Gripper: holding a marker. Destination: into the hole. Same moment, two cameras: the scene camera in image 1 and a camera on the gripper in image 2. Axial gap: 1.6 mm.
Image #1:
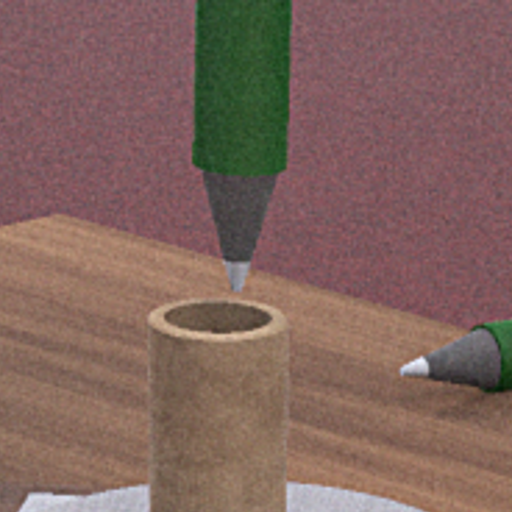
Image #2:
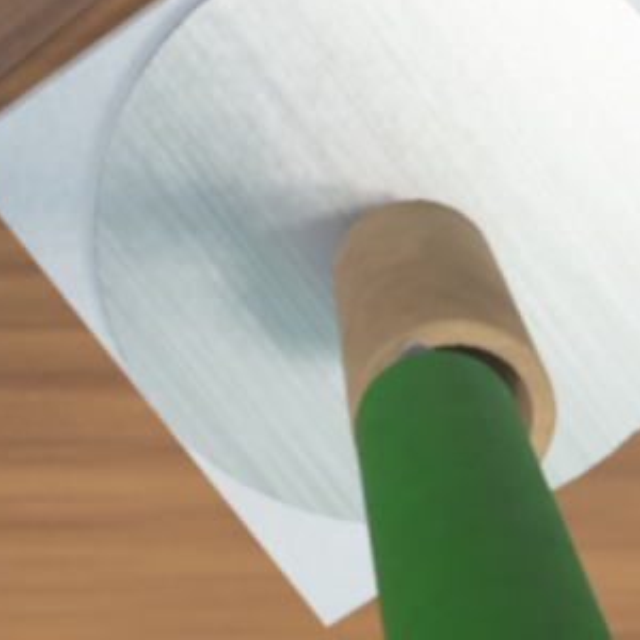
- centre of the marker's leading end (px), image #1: (236, 290)
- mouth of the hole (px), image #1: (218, 317)
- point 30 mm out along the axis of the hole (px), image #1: (217, 114)
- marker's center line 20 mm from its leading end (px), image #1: (240, 157)
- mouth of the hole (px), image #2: (453, 418)
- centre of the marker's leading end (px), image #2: (413, 347)
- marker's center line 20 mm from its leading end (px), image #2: (437, 434)
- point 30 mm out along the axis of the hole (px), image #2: (499, 583)
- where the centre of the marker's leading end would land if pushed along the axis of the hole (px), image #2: (412, 341)
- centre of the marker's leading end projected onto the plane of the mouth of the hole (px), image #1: (236, 300)

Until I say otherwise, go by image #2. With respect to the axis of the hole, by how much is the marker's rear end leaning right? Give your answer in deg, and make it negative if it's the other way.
1

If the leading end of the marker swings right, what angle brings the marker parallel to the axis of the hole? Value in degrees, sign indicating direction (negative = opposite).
1

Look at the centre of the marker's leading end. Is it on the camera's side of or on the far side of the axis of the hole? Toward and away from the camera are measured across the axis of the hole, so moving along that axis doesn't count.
camera's side

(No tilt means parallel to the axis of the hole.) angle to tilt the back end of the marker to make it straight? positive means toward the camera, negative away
-2°

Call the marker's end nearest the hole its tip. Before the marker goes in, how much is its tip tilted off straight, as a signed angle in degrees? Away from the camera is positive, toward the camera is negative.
+2°

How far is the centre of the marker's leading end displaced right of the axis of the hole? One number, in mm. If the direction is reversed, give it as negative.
-2.0

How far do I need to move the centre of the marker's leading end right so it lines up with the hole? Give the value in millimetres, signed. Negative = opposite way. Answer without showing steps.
2.0

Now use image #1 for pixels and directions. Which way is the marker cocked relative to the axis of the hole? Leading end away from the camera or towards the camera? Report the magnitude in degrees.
1° towards
